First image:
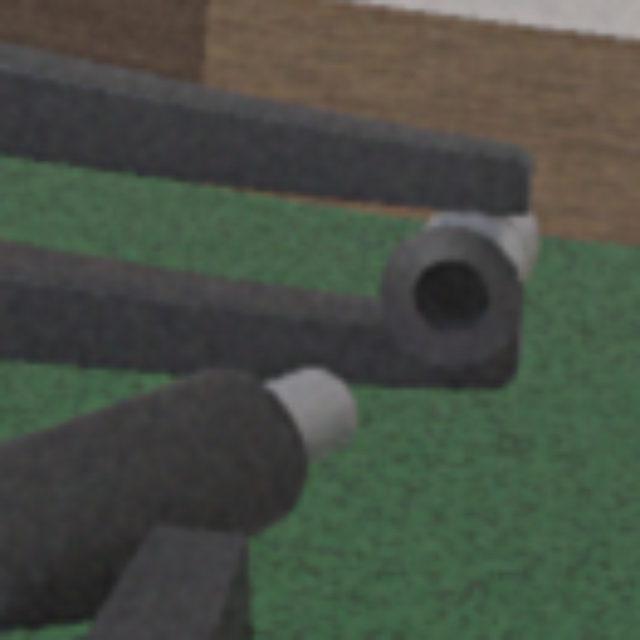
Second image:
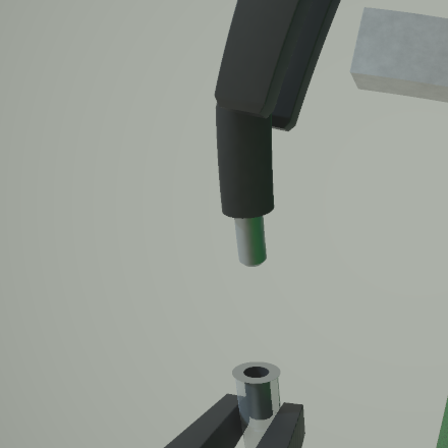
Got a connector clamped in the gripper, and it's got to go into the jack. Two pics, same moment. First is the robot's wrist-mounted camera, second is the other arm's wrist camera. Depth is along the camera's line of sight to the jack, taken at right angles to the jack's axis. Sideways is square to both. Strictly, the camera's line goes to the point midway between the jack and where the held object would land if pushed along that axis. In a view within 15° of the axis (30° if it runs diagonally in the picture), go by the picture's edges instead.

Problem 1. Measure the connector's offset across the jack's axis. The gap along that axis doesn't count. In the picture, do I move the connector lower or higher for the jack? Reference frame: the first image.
Move it higher in the picture.
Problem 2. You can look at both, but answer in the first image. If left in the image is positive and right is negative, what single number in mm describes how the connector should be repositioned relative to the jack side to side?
-4.9 mm
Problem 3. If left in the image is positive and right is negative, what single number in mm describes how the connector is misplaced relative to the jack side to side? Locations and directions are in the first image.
+4.9 mm
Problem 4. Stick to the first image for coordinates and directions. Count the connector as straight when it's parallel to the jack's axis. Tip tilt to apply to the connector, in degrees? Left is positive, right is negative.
+17.8°
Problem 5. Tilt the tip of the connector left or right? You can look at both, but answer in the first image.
Left
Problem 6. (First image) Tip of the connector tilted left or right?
Right
